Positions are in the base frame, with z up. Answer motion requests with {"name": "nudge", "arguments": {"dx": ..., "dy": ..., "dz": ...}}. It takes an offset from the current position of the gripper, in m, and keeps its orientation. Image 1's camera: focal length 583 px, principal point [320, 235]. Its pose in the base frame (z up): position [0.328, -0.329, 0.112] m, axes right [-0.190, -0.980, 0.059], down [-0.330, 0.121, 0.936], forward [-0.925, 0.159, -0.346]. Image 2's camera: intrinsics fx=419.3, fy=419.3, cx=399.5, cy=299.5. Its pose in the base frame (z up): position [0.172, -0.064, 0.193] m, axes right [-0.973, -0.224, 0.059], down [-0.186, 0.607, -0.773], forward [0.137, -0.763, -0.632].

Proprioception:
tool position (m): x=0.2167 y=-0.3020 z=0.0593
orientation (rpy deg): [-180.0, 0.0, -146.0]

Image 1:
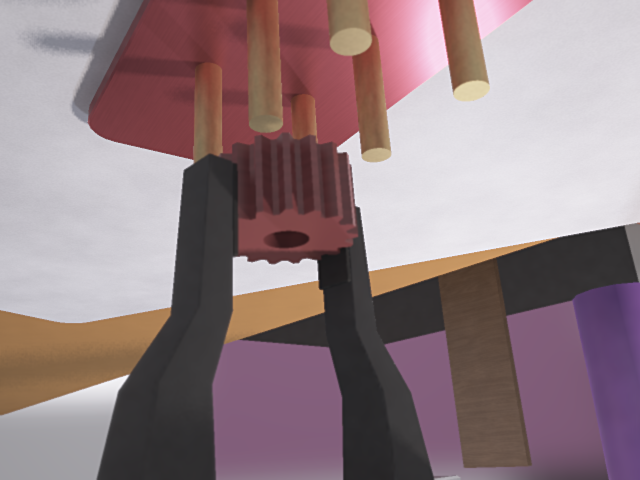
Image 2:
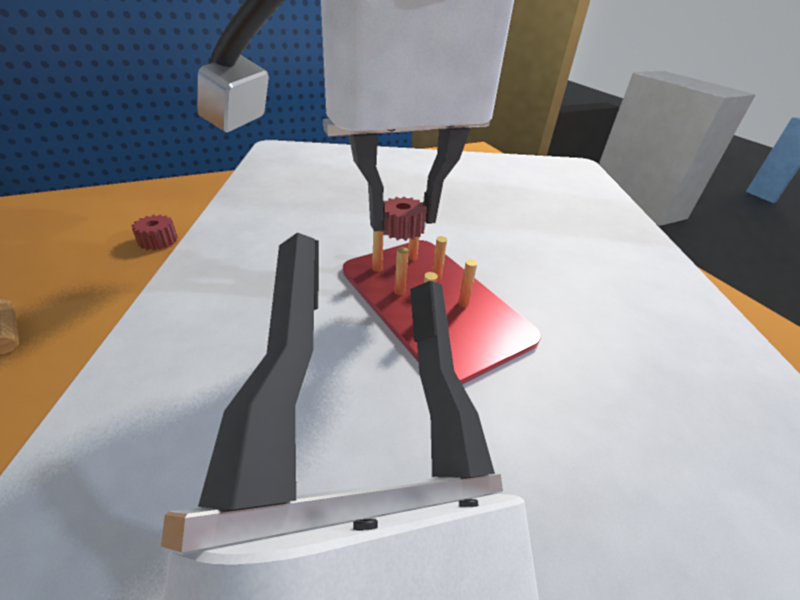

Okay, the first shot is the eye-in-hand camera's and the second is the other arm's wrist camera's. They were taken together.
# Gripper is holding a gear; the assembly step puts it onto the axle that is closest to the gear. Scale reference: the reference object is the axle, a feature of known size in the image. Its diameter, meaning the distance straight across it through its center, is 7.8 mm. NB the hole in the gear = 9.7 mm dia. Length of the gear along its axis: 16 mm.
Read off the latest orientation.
[-180.0, 0.0, -146.0]
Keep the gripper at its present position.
{"name": "nudge", "arguments": {"dx": 0.0000, "dy": 0.0000, "dz": 0.0000}}
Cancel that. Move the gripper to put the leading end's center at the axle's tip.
{"name": "nudge", "arguments": {"dx": -0.0020, "dy": 0.0041, "dz": -0.0134}}
